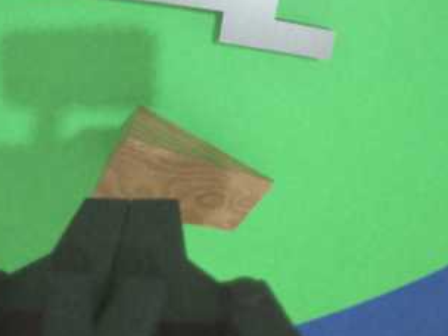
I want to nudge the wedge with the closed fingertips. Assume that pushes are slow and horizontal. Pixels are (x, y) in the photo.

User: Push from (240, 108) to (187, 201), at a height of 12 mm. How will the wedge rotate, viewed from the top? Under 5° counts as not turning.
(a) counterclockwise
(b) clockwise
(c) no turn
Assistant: b
